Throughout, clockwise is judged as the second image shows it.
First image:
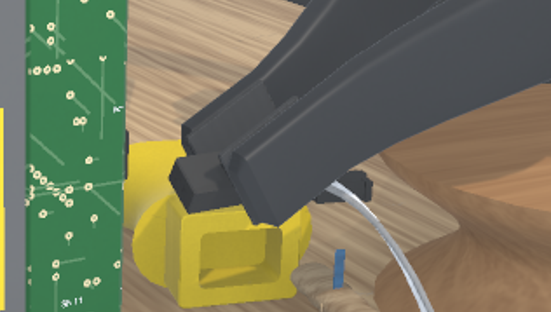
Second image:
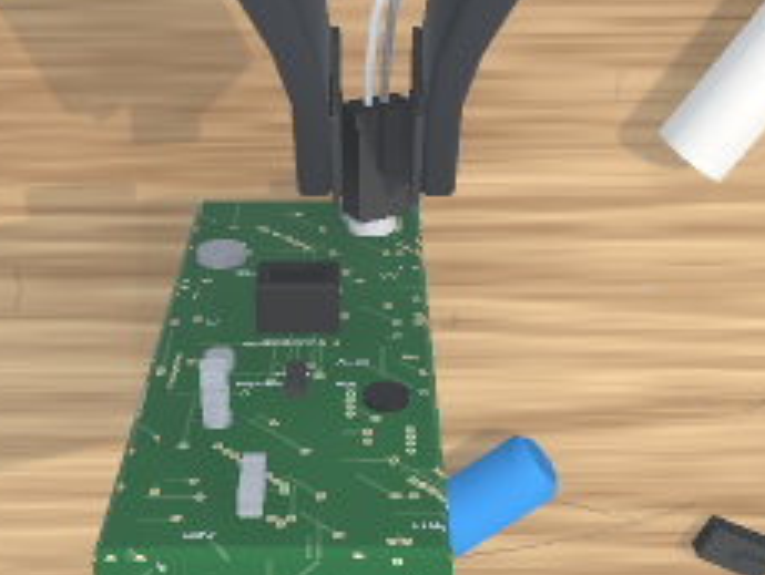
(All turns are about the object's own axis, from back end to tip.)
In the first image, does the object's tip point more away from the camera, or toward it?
Toward
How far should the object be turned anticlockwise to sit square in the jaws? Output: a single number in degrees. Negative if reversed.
-30
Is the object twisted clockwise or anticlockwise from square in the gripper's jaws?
Anticlockwise
